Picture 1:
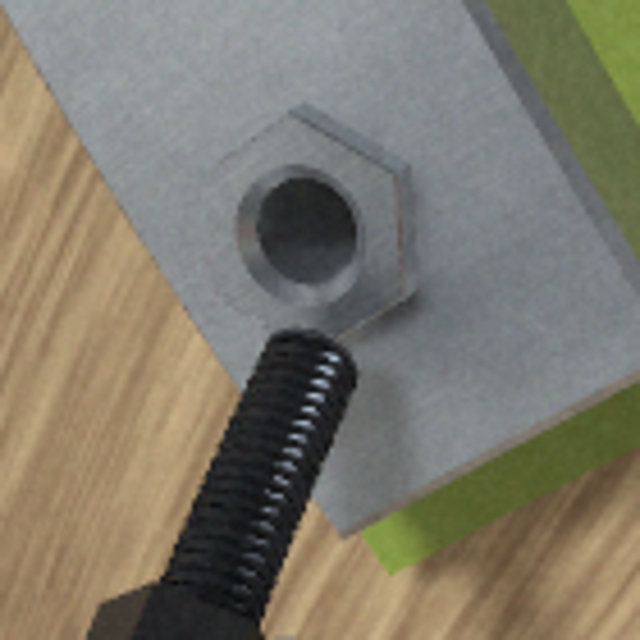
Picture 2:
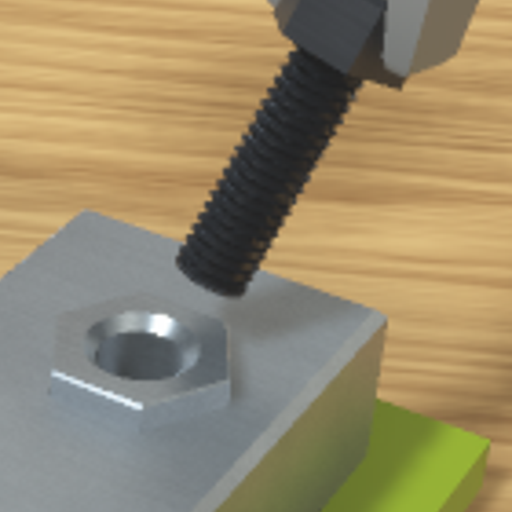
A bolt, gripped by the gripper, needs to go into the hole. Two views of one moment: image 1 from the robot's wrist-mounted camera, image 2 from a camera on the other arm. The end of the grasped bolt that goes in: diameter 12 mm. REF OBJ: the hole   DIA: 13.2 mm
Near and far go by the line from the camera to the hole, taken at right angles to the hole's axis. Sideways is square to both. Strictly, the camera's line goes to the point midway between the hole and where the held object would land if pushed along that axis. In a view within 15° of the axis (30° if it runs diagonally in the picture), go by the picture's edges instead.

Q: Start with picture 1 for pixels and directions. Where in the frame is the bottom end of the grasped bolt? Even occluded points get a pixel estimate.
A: [313, 360]
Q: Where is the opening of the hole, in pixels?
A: [299, 236]
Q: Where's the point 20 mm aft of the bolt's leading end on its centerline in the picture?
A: [252, 499]
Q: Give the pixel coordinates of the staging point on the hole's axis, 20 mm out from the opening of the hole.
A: [225, 293]
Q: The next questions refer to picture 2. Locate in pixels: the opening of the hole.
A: [141, 345]
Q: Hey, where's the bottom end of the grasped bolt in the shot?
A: [208, 277]
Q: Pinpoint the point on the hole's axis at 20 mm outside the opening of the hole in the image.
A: [149, 229]
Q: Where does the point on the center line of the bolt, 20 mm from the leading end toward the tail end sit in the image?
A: [273, 162]
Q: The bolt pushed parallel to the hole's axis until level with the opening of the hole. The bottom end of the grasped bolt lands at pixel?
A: [205, 313]
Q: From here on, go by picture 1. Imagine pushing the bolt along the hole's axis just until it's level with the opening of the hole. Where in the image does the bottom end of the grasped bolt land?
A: [333, 340]
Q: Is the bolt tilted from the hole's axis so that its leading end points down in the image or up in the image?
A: Up
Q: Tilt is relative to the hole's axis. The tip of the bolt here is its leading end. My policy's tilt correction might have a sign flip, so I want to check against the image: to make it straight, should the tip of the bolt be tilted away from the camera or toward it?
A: The tip should be tilted away from the camera.
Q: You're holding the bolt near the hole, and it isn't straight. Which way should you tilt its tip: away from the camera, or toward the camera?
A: away
